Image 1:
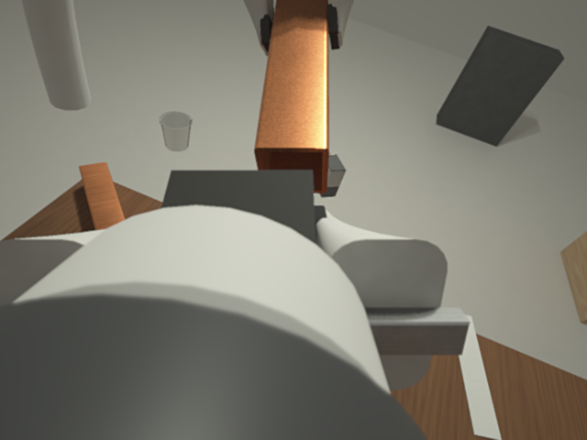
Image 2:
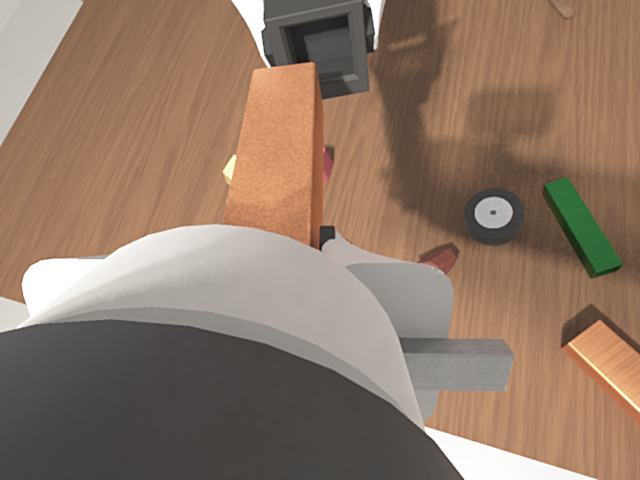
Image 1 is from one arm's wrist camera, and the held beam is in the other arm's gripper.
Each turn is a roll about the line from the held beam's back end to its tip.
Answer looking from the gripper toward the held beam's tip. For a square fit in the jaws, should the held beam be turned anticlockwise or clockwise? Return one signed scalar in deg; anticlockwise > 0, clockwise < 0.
-8
